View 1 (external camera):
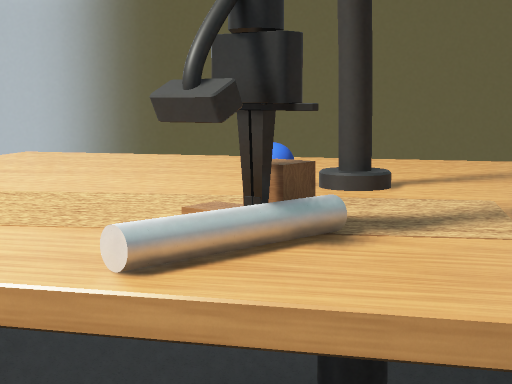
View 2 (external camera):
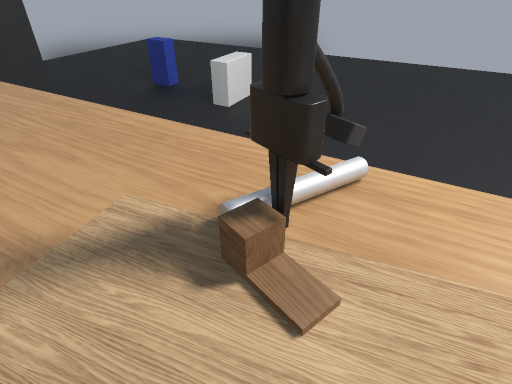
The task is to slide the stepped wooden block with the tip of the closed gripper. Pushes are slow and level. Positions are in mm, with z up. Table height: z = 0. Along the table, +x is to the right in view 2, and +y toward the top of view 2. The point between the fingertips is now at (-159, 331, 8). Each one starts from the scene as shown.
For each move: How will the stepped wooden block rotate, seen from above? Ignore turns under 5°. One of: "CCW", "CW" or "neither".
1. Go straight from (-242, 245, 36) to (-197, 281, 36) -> CW
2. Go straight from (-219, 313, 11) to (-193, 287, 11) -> neither
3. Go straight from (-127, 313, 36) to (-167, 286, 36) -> neither
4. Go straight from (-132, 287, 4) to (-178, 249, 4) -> CW
